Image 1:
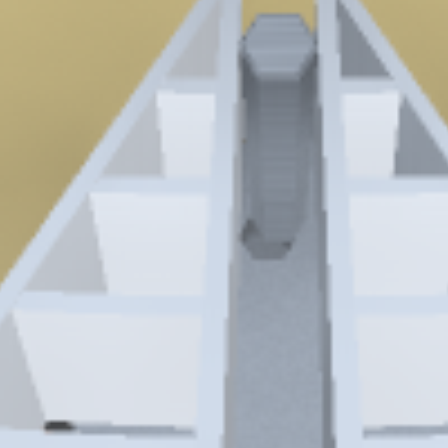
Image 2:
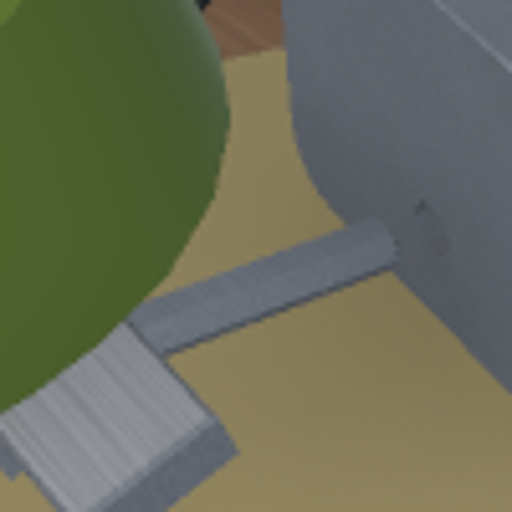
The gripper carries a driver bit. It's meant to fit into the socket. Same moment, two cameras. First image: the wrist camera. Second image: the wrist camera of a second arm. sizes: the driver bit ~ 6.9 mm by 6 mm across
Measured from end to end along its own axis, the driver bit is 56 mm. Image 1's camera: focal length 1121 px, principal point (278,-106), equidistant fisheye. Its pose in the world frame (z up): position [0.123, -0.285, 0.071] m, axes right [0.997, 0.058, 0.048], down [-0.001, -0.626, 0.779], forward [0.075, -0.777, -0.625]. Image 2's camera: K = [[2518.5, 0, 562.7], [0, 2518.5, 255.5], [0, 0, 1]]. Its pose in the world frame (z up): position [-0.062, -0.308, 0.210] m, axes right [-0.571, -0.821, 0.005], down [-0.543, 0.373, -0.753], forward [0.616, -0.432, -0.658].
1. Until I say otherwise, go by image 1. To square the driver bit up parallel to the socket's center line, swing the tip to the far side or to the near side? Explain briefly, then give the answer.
If it were straight, the driver bit would be seen about 22° from end-on
It's seen about 15° from end-on
Its tail end leans 22 - 15 = 7° to the near side, so its tip points to the far side
=> Near side

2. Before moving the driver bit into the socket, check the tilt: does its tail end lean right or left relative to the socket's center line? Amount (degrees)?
2° left
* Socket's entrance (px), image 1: (267,236)
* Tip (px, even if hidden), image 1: (278,219)
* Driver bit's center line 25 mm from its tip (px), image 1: (278,159)
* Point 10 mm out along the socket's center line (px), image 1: (271,207)
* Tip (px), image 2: (384,242)
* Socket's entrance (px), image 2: (432,229)
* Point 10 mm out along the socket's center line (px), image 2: (360,261)
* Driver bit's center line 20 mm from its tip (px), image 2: (240,297)
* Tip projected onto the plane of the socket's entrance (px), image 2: (427,224)
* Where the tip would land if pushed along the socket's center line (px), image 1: (276,236)

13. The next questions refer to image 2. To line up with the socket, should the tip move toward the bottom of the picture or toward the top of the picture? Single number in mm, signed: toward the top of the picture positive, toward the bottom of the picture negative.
-0.8
